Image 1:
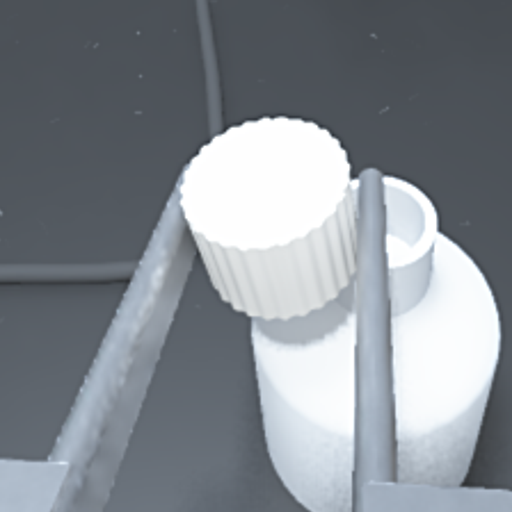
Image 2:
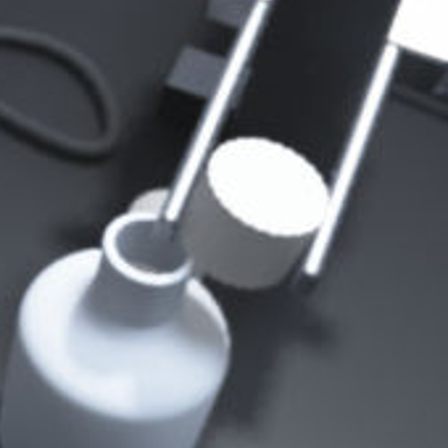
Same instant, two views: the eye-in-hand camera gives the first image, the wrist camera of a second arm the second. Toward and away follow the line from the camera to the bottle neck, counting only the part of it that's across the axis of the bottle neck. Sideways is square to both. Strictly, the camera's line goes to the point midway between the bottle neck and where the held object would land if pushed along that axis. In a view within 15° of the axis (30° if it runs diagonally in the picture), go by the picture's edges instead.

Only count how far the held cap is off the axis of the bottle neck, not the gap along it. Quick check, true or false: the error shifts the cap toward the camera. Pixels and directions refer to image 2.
False

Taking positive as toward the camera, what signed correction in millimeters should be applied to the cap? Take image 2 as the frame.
+8.6 mm

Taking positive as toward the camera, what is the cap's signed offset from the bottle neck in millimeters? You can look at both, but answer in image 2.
-8.6 mm

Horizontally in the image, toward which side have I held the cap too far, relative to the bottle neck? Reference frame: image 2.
The right.

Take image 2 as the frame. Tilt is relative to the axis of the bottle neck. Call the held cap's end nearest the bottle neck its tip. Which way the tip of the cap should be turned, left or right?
It should be turned to the right.

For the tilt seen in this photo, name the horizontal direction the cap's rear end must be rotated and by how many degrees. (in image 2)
Left, 7°
